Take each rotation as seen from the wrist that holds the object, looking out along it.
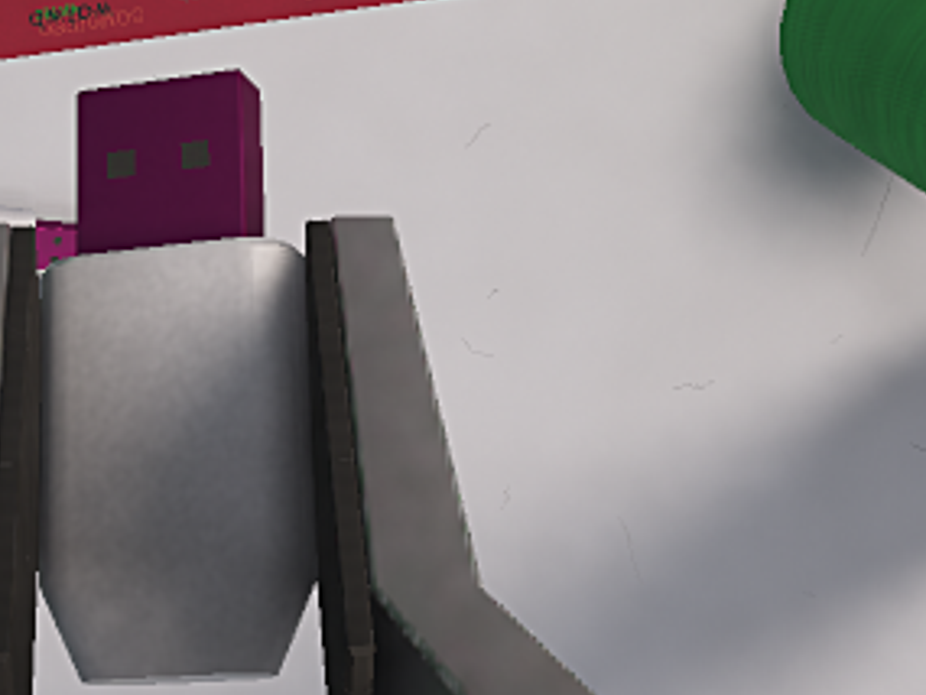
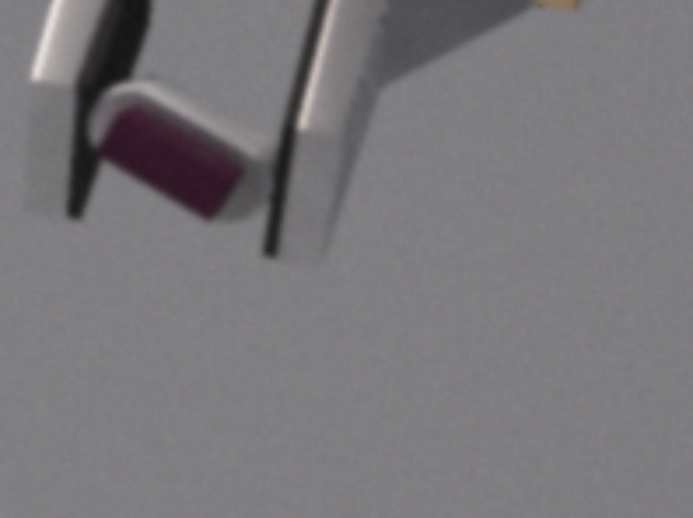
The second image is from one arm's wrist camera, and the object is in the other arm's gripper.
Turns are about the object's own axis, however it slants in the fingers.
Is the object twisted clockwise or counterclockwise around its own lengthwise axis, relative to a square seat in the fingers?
counterclockwise
